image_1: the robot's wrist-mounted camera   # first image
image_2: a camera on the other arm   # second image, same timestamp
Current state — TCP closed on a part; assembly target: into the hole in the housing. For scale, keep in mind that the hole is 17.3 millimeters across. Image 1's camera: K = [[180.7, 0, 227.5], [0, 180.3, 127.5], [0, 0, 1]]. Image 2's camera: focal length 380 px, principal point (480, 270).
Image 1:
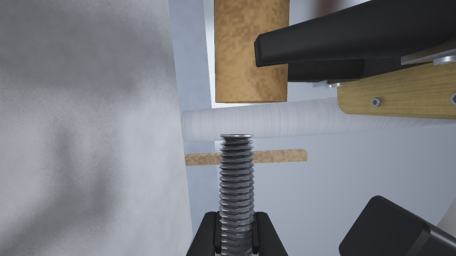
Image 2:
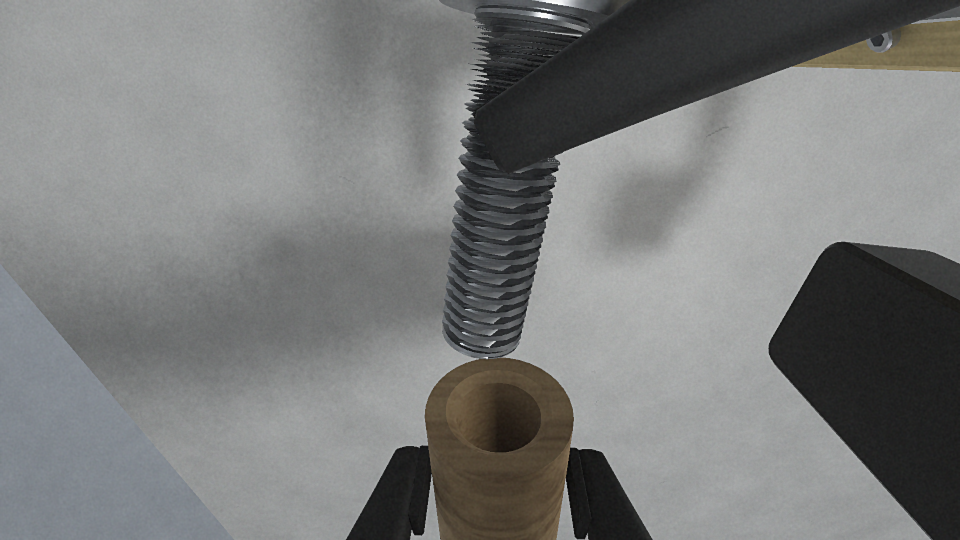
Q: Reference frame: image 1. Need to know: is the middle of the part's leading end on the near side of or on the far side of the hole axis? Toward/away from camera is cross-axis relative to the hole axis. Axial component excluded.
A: far side
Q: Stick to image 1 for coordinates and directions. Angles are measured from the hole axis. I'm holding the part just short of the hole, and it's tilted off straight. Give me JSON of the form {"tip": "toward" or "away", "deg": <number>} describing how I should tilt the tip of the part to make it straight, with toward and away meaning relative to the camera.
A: {"tip": "toward", "deg": 8}
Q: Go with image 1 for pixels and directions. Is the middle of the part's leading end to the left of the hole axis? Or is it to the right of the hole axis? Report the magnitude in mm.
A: 5.9 mm left
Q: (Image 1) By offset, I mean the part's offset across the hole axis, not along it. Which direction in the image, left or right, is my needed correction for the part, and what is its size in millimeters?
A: Right, 5.9 mm
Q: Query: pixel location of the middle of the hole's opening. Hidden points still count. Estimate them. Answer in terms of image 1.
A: (250, 102)
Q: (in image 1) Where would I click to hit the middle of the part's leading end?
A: (236, 134)
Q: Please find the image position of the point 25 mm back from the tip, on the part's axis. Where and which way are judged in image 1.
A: (236, 190)
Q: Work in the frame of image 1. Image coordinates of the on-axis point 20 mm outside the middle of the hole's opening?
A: (250, 148)
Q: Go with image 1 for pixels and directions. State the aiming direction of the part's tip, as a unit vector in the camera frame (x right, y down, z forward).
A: [0.01, -1.00, 0.04]
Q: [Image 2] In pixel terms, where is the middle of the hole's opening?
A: (498, 407)
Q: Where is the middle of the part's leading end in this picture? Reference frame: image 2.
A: (480, 333)
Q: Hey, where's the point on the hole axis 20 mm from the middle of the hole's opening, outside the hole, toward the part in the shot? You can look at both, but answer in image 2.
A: (499, 328)
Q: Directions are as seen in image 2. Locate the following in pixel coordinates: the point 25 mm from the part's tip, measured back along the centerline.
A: (500, 214)
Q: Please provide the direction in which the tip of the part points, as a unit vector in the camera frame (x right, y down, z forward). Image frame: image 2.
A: [-0.13, 0.87, 0.47]
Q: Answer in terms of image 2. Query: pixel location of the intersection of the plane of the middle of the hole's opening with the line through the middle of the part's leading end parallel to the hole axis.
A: (482, 386)
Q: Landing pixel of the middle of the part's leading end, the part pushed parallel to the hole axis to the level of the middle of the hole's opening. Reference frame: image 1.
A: (236, 102)
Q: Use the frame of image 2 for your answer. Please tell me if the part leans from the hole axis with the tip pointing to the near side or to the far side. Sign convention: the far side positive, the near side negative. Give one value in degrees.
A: -1
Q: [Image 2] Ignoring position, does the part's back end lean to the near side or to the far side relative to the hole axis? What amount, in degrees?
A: 1° to the far side
